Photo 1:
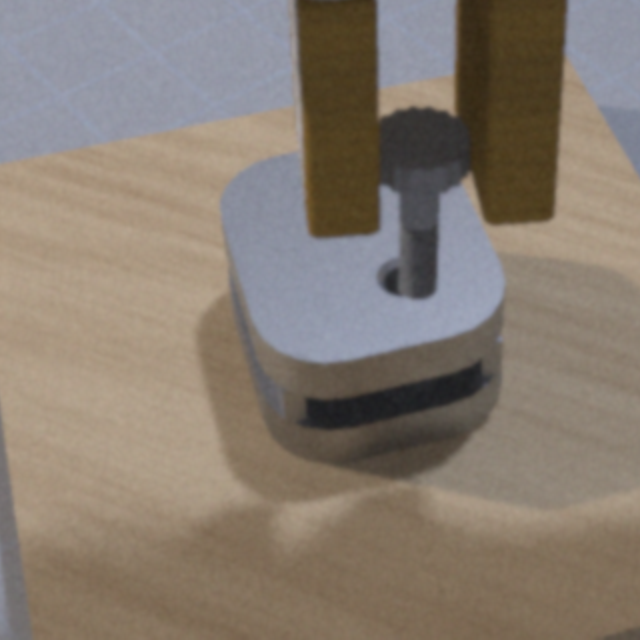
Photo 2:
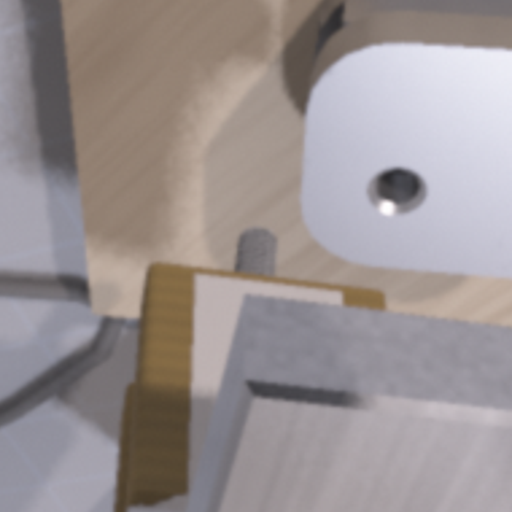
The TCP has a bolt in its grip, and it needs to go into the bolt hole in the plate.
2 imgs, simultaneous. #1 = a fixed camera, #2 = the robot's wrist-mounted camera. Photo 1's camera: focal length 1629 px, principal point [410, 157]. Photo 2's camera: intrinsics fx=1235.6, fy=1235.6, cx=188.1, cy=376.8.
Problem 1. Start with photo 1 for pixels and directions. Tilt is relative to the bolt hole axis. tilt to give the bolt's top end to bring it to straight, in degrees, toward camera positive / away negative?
+1.9°

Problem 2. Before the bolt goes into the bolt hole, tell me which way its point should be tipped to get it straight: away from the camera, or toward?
Away

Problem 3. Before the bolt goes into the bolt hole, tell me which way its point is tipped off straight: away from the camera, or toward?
Toward

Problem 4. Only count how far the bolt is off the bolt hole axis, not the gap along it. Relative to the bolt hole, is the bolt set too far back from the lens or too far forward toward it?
Too far forward toward the lens, 17 mm.

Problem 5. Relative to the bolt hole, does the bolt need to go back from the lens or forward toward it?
Back from the lens, 17 mm.

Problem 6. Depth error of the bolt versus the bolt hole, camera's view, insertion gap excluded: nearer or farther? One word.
nearer

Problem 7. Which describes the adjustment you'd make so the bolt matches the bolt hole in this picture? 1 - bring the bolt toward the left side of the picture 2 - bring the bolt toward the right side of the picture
1

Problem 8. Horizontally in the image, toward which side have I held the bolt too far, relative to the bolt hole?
The right.

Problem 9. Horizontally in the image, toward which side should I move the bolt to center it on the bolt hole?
The left.
